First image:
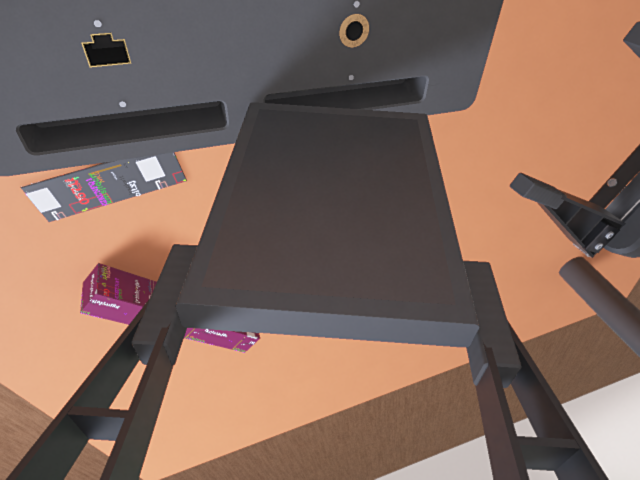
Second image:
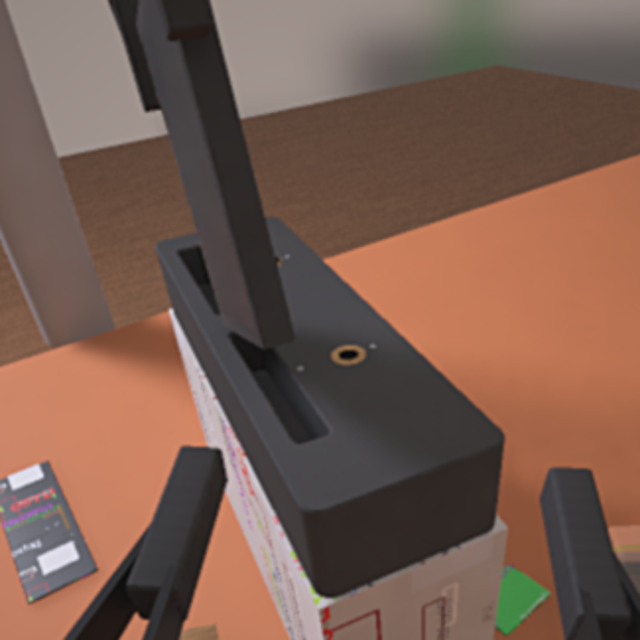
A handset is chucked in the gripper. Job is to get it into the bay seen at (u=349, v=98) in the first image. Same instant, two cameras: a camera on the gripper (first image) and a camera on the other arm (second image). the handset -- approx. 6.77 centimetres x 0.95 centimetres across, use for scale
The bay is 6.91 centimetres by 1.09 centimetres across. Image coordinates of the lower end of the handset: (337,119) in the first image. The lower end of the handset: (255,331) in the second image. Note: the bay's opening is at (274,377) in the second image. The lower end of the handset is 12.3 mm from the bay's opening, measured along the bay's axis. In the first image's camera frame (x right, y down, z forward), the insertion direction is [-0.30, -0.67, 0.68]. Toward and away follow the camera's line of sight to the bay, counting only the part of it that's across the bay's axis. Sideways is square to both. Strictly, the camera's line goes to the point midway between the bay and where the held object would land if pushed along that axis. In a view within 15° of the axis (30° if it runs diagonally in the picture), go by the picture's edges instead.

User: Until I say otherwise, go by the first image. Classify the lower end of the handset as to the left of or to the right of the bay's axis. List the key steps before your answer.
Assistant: Leading end at (337,119), bay at (349,98)
Gap along the axis ≈ 12.3 mm
Pushed straight in, it lands at (327,104)
Its miss has a component of 21.1 px to the left
Scale that way ≈ 2.54 px/mm
Offset = 21.1 / 2.54 = 8.3 mm
Final answer: Left
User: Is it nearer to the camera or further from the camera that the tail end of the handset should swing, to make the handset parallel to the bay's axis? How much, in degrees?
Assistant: Further, 13°
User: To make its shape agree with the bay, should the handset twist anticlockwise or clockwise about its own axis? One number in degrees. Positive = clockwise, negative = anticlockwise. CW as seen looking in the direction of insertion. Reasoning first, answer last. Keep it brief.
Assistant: Across its leading end, its midline runs from (249,113) to (425,125)
Matched to the bay, that would run from (249,115) to (426,123)
So it's rolled about 1° clockwise
Final answer: -1
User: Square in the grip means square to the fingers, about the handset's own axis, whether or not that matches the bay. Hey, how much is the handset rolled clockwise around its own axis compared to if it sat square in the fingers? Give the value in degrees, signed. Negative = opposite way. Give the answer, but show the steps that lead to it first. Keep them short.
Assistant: Across its leading end, its midline runs from (249,113) to (425,125)
Square in the fingers, that would run from (249,114) to (426,123)
So it's rolled about 1° clockwise
Final answer: 1
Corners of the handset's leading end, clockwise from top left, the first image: (248,101), (428,113), (423,136), (250,124)
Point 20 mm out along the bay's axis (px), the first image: (368,122)
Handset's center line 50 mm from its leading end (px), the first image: (333,201)
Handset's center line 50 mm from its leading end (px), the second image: (208,163)
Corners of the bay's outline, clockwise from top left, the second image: (228,333), (257,325), (332,431), (296,444)
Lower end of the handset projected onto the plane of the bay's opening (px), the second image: (261,364)
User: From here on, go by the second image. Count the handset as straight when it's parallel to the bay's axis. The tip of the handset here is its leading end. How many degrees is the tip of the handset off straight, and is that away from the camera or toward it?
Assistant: 20°, toward the camera
